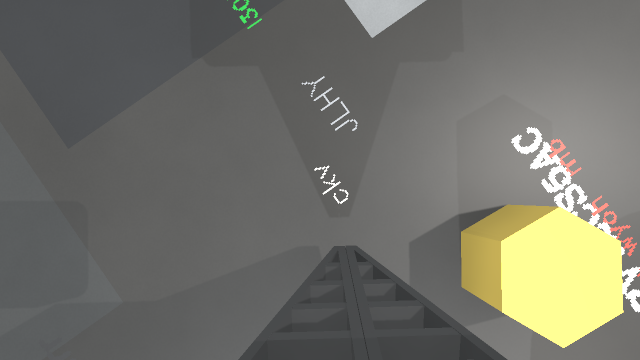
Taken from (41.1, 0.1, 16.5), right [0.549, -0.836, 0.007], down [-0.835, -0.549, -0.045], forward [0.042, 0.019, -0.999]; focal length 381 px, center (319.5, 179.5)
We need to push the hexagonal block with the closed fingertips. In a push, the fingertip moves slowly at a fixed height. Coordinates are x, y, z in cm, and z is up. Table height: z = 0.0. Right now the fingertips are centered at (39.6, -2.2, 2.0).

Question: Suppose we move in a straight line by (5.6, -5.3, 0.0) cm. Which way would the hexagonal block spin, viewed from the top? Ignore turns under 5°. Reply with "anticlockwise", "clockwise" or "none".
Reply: clockwise

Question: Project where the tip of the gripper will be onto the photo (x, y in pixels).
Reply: (540, 214)

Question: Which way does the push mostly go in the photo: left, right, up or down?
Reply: right

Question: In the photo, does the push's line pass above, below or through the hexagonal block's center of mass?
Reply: Above it
